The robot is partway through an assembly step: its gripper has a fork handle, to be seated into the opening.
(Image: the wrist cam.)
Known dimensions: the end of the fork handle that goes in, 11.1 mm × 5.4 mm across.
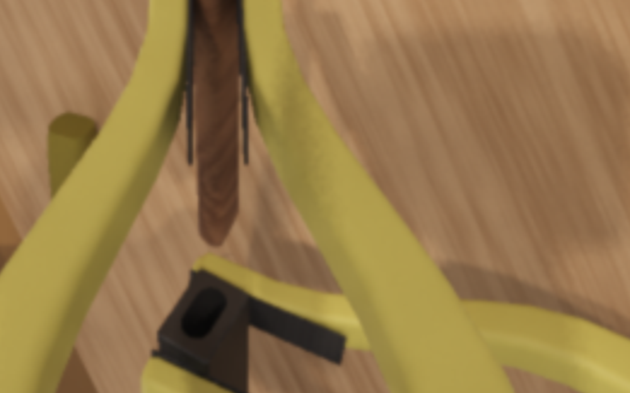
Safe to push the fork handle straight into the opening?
Not yet. Turn the fork handle 4° clockwise, as seen from its rear end. Shift the fork handle 3.5 mm left and 0.8 mm away from the camera. Then guide it straight in.
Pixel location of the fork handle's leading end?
(219, 233)
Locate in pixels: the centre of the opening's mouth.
(203, 312)
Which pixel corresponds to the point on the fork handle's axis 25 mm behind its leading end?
(217, 142)
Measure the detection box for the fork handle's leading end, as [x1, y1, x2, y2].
[207, 219, 231, 247]
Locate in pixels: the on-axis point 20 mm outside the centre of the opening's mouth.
(201, 249)
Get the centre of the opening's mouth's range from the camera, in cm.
22.9 cm
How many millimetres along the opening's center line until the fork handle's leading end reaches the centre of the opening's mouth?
25.9 mm
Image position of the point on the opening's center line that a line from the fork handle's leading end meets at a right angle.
(201, 230)
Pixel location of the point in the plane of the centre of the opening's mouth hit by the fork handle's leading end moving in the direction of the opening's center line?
(220, 316)
